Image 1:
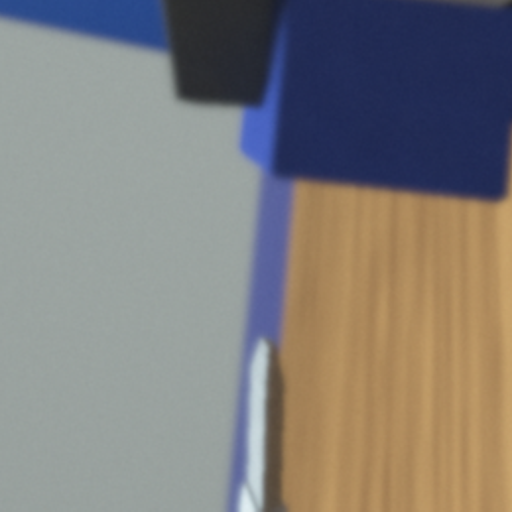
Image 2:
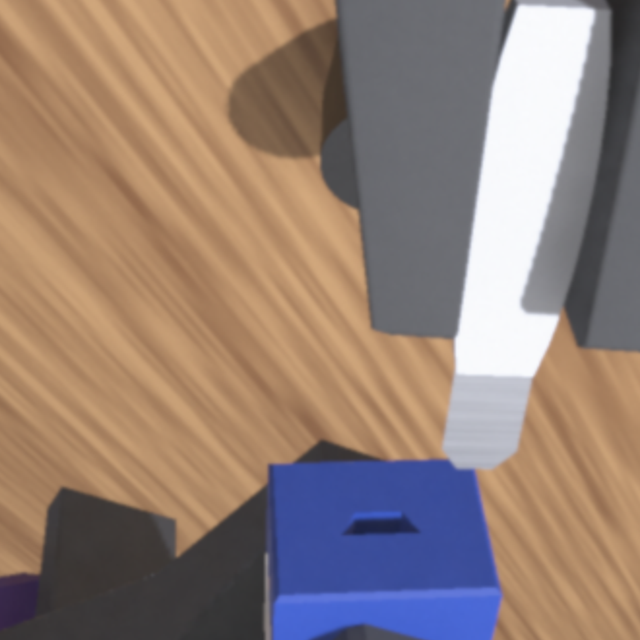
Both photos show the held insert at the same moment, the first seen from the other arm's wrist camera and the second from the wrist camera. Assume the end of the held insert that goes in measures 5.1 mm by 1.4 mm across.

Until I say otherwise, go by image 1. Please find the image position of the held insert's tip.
(269, 342)
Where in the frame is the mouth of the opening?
(357, 177)
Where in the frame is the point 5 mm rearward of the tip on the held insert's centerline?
(267, 424)
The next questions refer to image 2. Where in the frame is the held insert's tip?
(473, 464)
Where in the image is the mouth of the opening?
(379, 523)
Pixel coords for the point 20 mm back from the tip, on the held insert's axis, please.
(517, 232)
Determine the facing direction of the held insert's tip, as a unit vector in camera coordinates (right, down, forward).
[-0.06, 0.84, 0.53]
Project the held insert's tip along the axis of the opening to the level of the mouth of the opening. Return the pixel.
(456, 559)
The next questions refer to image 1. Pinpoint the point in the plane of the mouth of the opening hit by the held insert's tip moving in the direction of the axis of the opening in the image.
(288, 163)
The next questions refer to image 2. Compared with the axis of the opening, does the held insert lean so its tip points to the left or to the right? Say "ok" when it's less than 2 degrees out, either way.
ok
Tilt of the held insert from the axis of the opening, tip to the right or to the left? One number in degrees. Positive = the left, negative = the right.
0
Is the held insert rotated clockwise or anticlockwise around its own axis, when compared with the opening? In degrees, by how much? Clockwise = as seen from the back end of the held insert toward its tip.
3 degrees clockwise
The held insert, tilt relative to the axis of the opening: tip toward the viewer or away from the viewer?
Toward
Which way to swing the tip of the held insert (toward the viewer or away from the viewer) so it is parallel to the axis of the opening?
Away
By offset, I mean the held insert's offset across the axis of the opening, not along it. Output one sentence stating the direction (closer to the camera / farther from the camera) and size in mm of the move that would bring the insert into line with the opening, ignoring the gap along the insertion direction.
Move it 2 mm farther from the camera.
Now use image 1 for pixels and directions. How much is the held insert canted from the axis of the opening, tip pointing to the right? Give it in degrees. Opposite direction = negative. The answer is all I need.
-4
